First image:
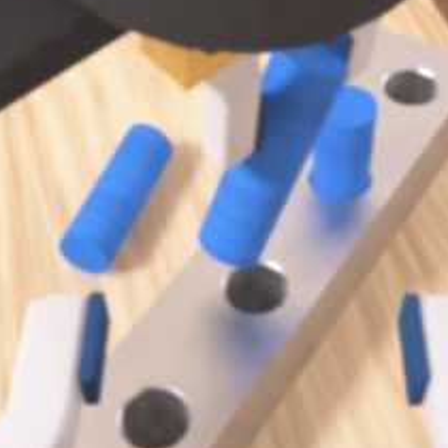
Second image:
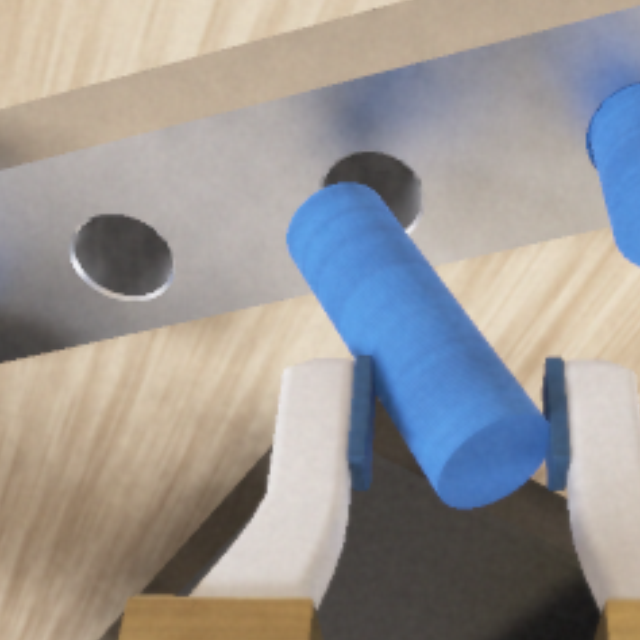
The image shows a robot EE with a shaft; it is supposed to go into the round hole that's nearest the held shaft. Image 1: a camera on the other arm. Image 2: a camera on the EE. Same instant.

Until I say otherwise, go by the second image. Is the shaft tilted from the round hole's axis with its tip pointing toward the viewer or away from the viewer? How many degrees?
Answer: 2 deg toward

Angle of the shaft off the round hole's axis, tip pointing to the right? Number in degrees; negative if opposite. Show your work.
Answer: Tip at [337, 229]
30 mm back along its center line: [439, 379]
If it were straight, that would be at [319, 379]
The difference has a component of 120.5 px to the right
At about 8.92 px/mm, that's 120.5 / 8.92 = 13.5 mm
Its tail end leans asin(13.5 / 30) = 27° that way, so its tip points to the left
=> -27

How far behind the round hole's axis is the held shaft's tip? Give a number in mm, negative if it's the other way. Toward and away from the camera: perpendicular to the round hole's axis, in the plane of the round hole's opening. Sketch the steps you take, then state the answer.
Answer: The second image: tip at [337, 229], round hole at [371, 200]
The first image: tip at [229, 245], round hole at [256, 287]
Let g be the gap along the axis, d the offset away from the second image's camera, and s the offset to the right in the second image
s ≈ -4.3 mm
In the second image it looks 4.2 mm out along the axis: 0.51 g + 0.86 d + 0.02 s = 4.2
In the first image it looks 8.9 mm out along the axis: 0.62 g - 0.66 d + 0.43 s = 8.9
Solving: g = 13.9 mm, d = -3.2 mm
=> -3.2

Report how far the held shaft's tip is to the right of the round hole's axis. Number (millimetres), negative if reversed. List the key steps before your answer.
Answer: Tip at [337, 229], round hole at [371, 200]
Gap along the axis ≈ 14.0 mm
Pushed straight in, it lands at [343, 175]
Its miss has a component of 30.0 px to the left
Scale that way ≈ 7.03 px/mm
Offset = 30.0 / 7.03 = 4.3 mm
=> -4.3

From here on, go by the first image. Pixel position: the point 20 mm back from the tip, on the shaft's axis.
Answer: [264, 166]

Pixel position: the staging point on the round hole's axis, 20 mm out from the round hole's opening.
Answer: [253, 226]

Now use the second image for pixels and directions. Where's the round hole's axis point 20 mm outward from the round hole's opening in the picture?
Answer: [365, 281]

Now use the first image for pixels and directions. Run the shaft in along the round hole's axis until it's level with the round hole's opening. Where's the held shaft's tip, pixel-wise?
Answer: [232, 286]
